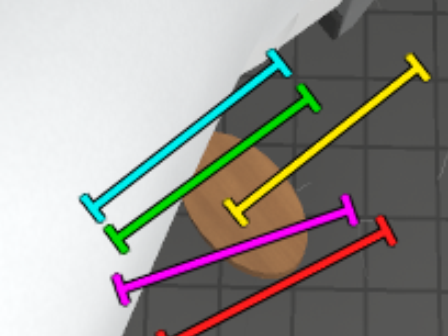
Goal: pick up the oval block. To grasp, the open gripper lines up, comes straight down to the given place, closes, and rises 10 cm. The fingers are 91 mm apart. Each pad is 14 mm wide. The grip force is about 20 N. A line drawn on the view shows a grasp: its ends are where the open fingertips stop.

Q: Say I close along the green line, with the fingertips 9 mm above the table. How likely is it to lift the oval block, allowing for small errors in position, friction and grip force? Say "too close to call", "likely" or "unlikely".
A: likely
